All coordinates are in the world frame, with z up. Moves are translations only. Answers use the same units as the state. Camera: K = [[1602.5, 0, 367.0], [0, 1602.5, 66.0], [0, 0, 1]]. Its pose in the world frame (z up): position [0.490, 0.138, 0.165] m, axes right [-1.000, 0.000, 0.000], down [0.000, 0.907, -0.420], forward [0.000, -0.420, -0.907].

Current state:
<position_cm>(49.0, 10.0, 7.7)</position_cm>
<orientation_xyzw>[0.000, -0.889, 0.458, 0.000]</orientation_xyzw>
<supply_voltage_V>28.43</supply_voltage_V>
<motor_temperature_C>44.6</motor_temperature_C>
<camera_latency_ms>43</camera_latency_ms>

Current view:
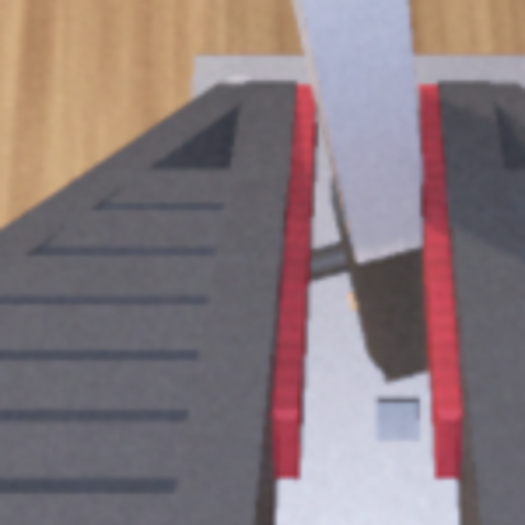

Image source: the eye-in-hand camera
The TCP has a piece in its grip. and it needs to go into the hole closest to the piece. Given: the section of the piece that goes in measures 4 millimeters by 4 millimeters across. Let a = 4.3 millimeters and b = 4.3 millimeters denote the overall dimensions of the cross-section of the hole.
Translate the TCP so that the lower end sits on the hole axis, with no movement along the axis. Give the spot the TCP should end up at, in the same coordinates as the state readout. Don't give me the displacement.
(49.0, 10.0, 7.7)
